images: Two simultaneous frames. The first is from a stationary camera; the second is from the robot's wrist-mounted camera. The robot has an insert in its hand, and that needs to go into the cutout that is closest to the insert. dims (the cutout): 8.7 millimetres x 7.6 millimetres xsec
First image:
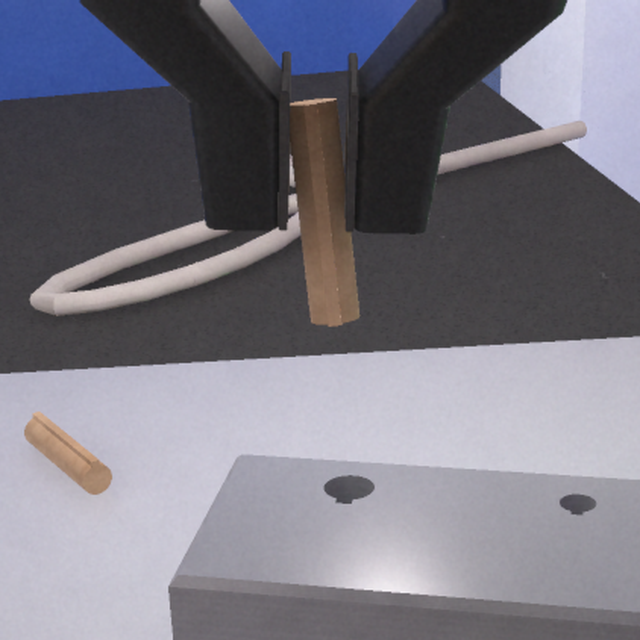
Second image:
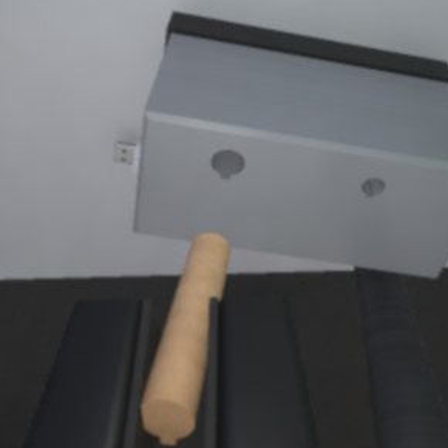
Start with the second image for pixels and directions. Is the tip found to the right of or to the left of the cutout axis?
left
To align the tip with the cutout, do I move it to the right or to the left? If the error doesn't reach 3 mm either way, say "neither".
neither
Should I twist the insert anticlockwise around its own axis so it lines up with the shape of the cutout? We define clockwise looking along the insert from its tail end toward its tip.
no
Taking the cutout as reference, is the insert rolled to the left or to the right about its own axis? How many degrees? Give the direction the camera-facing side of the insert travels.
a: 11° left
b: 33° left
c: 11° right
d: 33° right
a
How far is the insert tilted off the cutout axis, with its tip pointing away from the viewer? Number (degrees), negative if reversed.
9
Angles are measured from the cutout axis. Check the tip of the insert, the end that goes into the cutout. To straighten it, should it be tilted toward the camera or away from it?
Toward the camera
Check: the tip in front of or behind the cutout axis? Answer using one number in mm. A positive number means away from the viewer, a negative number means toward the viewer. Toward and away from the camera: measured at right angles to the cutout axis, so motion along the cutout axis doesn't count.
-2.6
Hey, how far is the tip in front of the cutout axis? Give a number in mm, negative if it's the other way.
2.6
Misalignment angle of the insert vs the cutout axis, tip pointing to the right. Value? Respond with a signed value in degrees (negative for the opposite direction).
6
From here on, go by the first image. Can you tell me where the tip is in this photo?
[335, 318]
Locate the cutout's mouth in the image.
[349, 487]
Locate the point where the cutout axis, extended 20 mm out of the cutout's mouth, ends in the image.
[345, 364]
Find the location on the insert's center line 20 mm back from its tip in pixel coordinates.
[319, 178]
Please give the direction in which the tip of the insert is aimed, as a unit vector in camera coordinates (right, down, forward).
[0.12, 0.95, 0.30]
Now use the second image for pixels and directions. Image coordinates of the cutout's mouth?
[228, 163]
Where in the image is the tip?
[210, 249]
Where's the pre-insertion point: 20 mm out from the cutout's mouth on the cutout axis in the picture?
[221, 233]
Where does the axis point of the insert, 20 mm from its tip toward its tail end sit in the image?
[185, 346]
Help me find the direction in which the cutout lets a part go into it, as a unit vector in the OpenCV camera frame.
[0.03, -0.54, 0.84]
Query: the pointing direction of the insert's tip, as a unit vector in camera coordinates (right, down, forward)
[0.11, -0.39, 0.91]
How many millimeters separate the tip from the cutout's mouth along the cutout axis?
26.0 mm
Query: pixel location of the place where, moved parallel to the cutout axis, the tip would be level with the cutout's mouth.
[221, 153]
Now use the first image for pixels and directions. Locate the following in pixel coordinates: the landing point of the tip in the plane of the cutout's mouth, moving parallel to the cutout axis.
[340, 479]
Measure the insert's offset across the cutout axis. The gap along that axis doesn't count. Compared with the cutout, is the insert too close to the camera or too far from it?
Too far
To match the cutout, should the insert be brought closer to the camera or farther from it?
Closer
